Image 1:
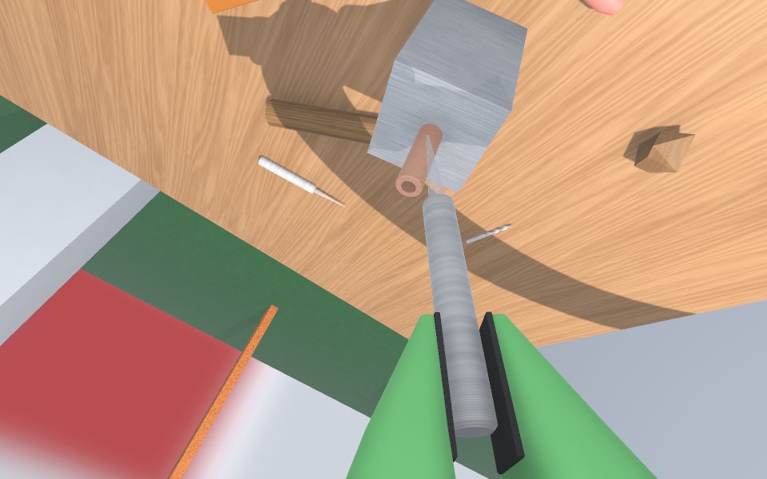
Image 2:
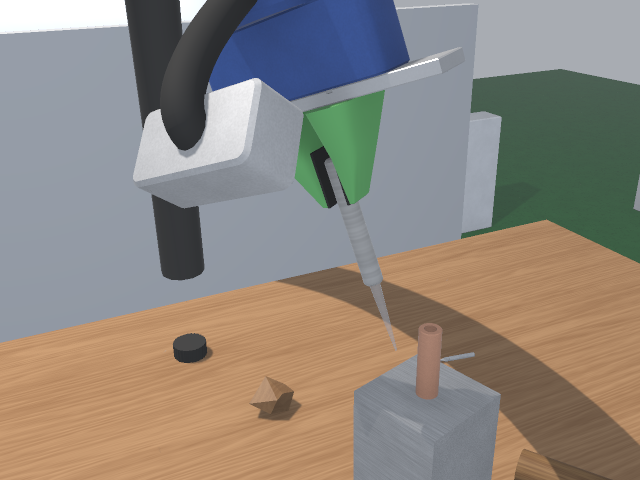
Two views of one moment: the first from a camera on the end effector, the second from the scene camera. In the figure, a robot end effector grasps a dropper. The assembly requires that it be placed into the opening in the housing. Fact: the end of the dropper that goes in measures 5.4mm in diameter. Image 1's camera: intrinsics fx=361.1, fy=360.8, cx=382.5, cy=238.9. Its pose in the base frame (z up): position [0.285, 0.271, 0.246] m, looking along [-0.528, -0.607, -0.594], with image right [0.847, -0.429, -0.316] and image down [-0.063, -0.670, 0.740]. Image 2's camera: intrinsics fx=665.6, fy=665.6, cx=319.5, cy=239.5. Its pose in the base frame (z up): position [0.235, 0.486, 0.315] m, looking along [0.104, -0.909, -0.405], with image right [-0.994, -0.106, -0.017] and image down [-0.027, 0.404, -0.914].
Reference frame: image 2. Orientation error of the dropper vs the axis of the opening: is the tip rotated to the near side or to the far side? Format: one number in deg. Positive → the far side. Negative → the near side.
-5
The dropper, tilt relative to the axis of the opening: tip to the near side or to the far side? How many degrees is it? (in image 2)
near side, 5 degrees
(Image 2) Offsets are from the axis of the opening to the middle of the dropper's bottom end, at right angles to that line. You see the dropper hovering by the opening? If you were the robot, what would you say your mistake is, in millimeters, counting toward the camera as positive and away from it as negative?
+22.7 mm
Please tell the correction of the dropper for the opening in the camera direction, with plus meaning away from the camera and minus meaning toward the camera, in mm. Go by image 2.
+22.7 mm
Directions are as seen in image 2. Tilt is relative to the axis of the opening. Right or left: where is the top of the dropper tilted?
left
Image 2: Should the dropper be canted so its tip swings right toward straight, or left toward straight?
Left
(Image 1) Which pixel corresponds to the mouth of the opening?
(408, 187)
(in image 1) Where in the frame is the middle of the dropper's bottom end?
(427, 136)
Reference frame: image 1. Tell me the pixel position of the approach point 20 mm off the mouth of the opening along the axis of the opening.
(394, 219)
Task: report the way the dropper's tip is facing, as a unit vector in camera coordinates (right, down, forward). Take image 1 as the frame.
[0.00, -0.74, 0.67]
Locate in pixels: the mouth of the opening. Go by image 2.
(430, 328)
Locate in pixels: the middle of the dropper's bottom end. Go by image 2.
(396, 350)
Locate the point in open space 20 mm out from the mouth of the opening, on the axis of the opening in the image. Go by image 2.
(432, 294)
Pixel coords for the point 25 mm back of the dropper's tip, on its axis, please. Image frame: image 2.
(381, 304)
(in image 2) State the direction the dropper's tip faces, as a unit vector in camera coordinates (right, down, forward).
[0.31, 0.91, 0.26]
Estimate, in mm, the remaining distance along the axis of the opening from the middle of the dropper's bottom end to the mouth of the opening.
0.3 mm
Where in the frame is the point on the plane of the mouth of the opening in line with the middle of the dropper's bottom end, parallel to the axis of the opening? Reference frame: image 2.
(396, 350)
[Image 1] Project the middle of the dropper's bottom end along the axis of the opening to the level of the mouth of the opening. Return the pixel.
(427, 135)
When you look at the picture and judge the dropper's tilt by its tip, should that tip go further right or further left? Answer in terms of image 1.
The tip should go further right.
